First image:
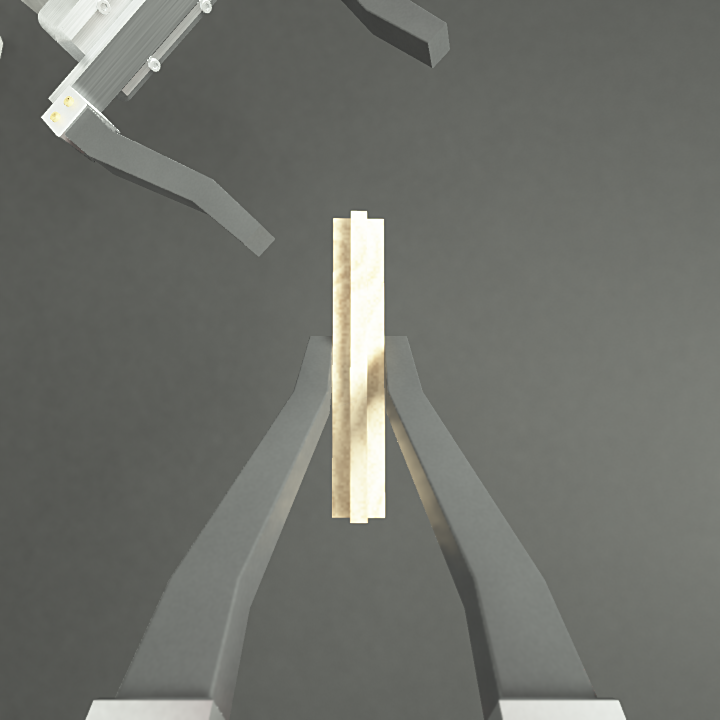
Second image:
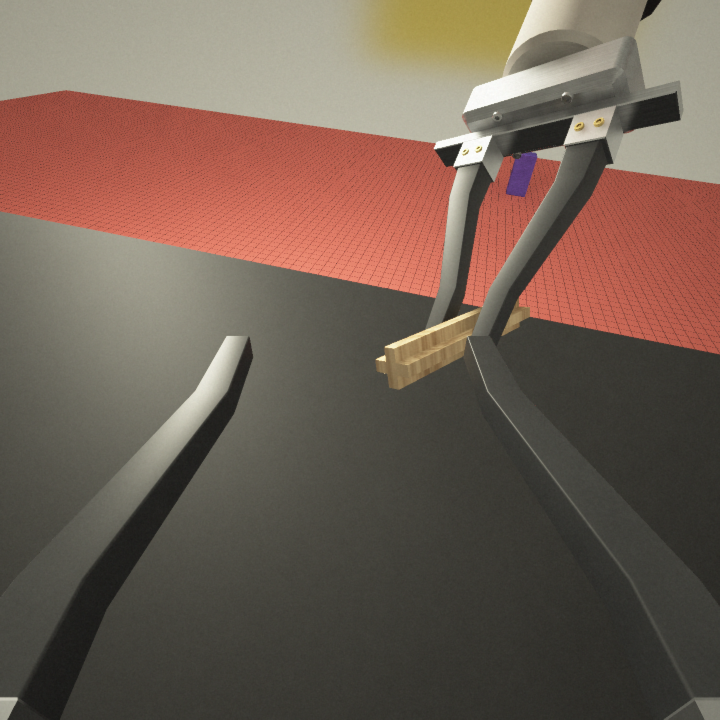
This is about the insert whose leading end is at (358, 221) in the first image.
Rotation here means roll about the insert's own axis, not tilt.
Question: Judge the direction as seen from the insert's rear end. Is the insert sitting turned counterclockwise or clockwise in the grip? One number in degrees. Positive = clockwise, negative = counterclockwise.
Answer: +2

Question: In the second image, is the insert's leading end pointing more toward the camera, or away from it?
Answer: toward
